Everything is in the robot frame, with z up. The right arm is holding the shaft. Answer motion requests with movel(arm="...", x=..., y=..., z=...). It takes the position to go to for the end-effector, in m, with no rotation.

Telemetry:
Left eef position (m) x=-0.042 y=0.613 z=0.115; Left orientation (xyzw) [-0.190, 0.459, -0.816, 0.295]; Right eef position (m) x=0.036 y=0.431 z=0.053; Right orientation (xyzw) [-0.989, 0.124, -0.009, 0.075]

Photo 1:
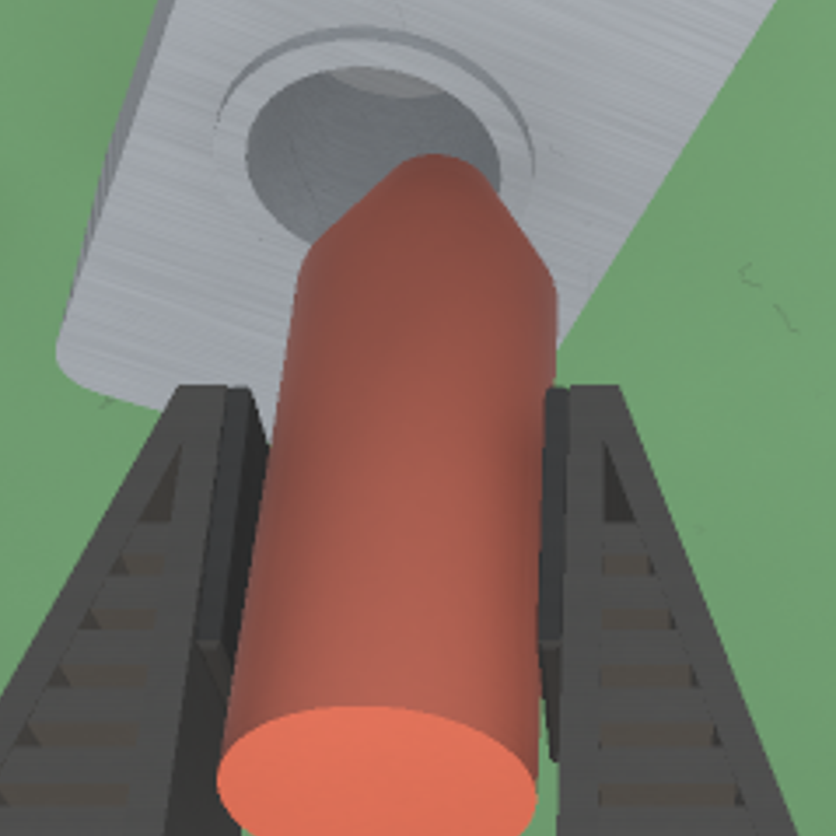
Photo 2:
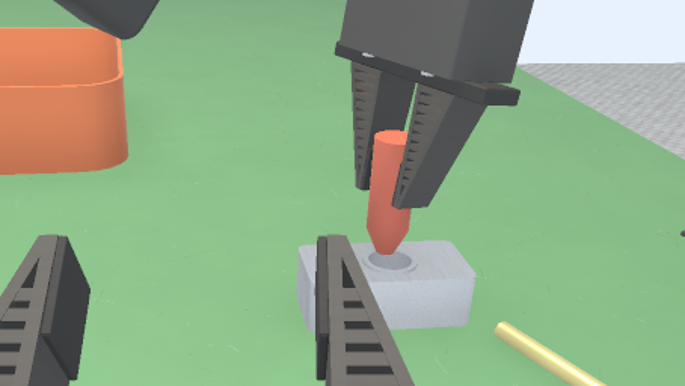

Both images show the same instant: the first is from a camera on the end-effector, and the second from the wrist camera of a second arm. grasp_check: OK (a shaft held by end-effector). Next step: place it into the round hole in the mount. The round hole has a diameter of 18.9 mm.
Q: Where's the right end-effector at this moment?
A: x=0.036 y=0.431 z=0.053
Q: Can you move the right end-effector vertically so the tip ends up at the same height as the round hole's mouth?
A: movel(arm="right", x=0.036, y=0.431, z=0.051)
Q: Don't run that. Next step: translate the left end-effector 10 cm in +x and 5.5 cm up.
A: movel(arm="left", x=0.058, y=0.613, z=0.170)
